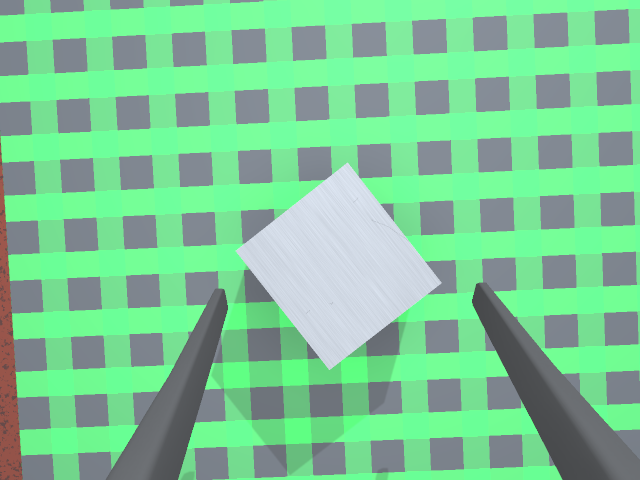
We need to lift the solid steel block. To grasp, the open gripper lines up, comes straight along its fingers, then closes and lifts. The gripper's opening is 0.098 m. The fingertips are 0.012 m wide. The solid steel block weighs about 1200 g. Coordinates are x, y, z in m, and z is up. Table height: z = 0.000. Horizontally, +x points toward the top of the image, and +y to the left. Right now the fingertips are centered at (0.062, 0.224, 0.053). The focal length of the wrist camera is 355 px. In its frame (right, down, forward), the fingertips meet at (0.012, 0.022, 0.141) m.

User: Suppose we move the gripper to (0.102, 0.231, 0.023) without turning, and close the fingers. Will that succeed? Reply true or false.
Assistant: false

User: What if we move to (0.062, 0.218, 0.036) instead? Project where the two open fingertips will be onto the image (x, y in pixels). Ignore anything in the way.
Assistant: (249, 291) and (470, 286)

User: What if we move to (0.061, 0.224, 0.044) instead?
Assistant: (232, 298) and (464, 293)

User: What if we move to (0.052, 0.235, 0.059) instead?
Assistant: (192, 328) and (450, 322)

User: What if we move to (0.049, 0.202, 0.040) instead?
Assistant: (283, 323) and (510, 318)
